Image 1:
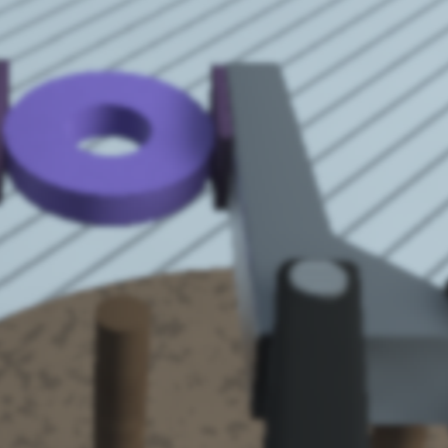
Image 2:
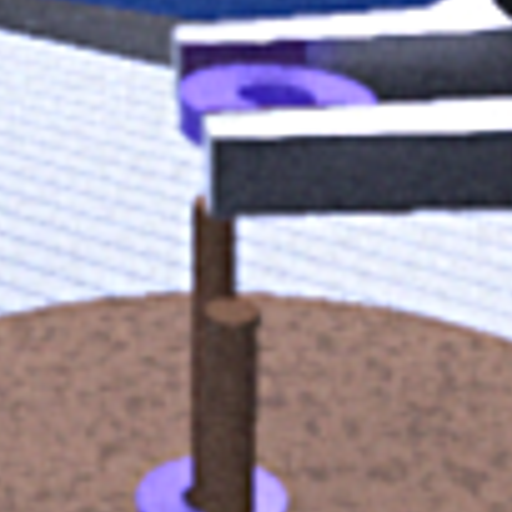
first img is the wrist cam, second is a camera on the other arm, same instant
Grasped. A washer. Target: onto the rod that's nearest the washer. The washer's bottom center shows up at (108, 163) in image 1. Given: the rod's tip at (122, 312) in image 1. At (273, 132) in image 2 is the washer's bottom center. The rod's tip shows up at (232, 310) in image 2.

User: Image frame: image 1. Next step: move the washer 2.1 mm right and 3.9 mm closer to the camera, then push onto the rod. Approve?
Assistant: Not yet. That move goes the wrong way. Swing the washer's rear end 3° farther from the camera, pivoting on its bottom. Shift the washer 2.1 mm right and 3.9 mm farther from the camera. Then slide it straight on.

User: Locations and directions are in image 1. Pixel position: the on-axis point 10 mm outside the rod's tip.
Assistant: (125, 242)

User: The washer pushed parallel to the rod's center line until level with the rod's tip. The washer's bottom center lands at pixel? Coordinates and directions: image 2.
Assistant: (267, 317)

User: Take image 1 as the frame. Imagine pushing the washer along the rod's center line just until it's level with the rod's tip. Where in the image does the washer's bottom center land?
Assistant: (104, 334)
